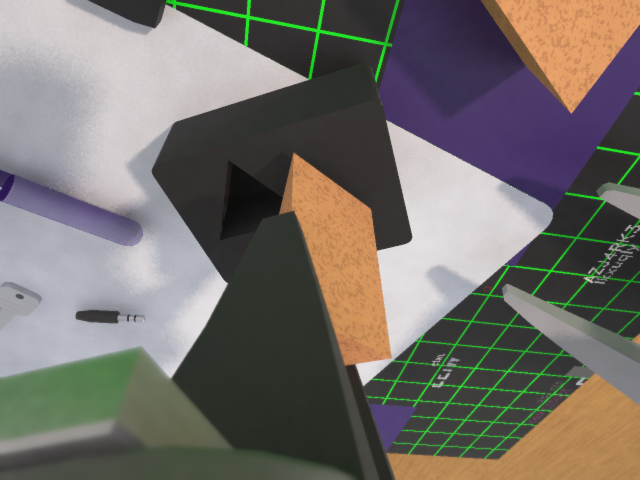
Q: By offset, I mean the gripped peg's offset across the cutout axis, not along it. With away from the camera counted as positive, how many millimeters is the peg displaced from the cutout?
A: -8.4 mm

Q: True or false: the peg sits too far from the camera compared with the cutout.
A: False

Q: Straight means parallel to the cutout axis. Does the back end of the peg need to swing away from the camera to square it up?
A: No

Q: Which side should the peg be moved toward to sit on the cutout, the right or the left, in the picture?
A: left

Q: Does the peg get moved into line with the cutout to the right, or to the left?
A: left
